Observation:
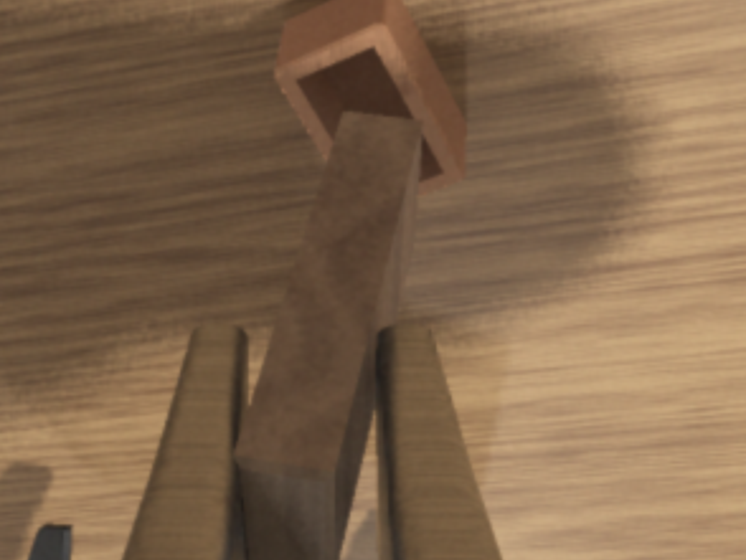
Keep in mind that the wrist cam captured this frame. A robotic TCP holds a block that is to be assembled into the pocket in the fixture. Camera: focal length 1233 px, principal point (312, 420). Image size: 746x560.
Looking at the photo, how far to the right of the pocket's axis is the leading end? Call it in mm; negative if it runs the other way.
+1.9
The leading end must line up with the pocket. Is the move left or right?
left
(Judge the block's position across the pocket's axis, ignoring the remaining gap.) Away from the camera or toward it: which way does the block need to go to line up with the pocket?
toward
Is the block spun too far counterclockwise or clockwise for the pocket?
Clockwise
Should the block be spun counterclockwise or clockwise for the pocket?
Counterclockwise
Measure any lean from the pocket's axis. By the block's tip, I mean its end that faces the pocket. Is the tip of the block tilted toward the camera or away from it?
toward
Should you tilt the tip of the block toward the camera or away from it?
away
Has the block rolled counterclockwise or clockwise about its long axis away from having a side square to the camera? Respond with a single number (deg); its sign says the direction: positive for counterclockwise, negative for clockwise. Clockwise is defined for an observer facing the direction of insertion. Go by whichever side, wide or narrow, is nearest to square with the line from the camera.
+10
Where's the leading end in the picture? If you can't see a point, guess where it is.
(381, 174)
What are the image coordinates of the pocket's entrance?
(371, 127)
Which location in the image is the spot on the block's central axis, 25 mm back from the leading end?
(342, 318)
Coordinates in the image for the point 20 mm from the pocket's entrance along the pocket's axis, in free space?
(360, 226)
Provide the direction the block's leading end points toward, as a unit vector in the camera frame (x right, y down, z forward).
[0.21, -0.76, 0.61]
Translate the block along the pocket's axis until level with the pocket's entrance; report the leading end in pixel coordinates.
(385, 137)
